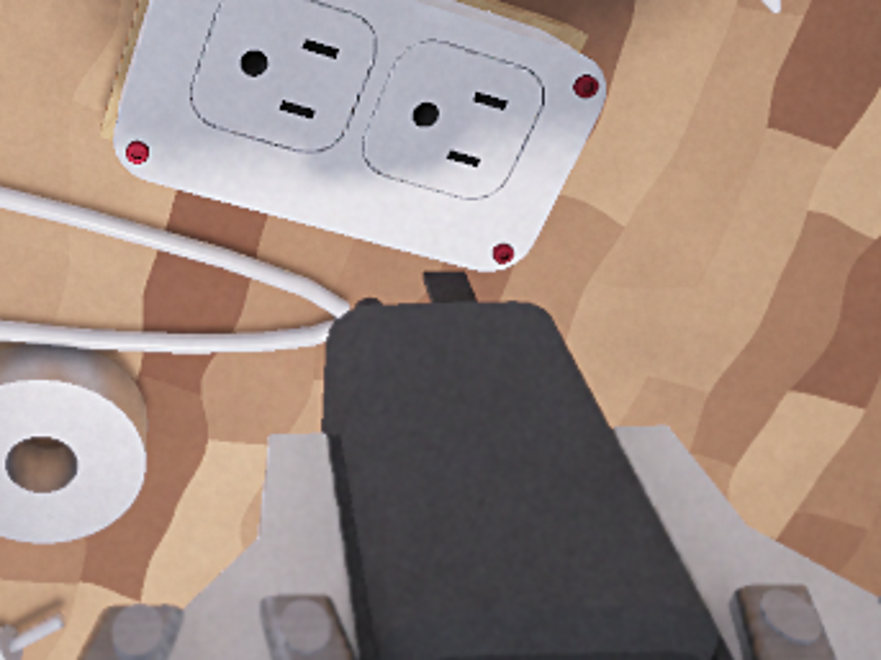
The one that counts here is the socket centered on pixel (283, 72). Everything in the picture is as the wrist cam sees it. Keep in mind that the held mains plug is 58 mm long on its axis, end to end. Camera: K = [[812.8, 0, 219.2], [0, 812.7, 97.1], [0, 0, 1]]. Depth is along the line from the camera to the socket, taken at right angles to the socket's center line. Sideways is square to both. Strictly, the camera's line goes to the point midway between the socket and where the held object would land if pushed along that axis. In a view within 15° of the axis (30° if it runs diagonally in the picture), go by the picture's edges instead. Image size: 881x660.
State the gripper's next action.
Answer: Swing the held mains plug's back end 5.2° right and 5.7° towards the camera, pivoting on its tip. Twist it 19.7° clockwise, as seen from its back end. Move the held mains plug 0.003 m left and 0.030 m towards the camera. Then slide it straight in.
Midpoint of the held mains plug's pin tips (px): (405, 305)
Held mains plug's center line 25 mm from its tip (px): (447, 438)
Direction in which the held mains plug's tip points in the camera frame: [-0.01, -0.46, 0.89]
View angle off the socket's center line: 19.5°
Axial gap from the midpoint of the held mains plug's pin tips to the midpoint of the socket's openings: 0.038 m
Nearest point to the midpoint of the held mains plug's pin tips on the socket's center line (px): (316, 153)
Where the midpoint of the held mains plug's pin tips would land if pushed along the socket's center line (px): (355, 196)
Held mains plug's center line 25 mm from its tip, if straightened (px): (458, 419)
